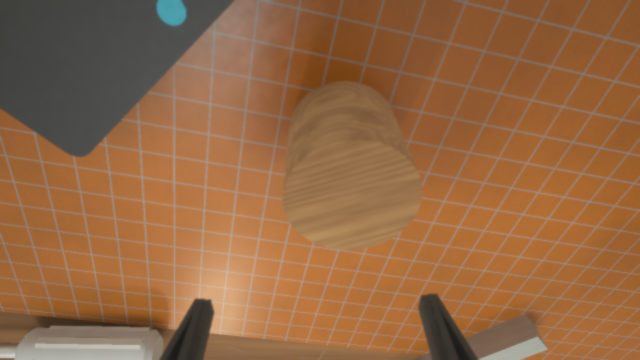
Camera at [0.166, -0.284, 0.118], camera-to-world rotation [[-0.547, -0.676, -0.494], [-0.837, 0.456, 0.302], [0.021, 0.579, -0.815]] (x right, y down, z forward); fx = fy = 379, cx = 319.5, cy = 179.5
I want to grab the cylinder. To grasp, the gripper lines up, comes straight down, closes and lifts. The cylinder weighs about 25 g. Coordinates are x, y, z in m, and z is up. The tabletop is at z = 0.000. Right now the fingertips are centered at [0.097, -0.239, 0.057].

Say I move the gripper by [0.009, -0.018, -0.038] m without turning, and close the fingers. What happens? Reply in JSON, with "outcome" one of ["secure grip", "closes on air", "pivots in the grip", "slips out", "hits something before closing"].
{"outcome": "secure grip"}

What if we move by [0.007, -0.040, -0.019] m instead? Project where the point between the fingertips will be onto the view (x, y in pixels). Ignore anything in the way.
[431, 170]

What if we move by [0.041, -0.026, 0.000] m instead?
[311, 138]
